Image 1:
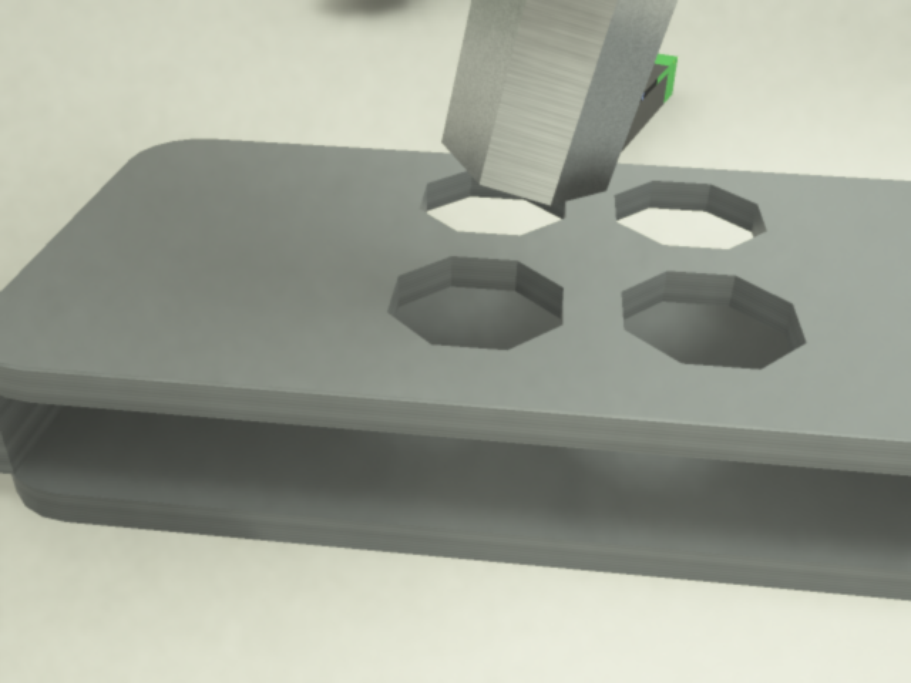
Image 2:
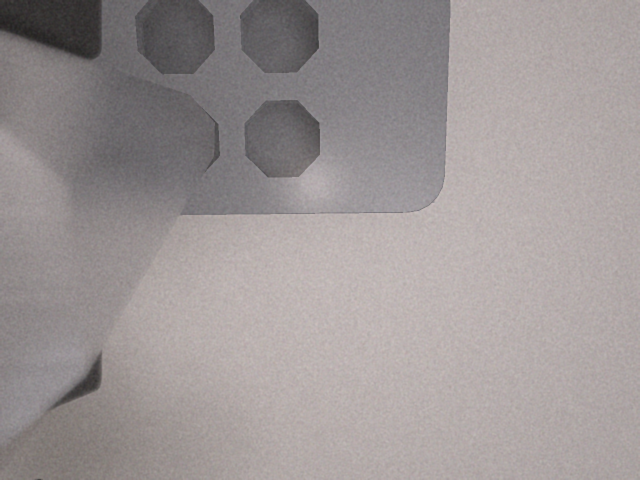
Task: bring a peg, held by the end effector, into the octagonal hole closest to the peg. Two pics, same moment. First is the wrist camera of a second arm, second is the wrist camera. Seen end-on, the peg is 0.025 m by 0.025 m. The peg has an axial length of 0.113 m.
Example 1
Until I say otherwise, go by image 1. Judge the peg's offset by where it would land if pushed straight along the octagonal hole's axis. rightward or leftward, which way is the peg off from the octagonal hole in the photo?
rightward
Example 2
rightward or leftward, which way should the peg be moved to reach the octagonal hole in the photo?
leftward
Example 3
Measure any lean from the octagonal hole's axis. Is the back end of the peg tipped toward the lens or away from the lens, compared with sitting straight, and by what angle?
Toward the lens, 11°
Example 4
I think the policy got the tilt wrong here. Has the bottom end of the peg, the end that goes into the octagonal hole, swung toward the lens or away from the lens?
away
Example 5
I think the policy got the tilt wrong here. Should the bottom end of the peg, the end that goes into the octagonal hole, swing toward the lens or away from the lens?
toward
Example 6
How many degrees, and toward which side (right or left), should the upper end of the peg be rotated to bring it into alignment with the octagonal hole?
10° to the left
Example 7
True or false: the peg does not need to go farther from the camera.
False
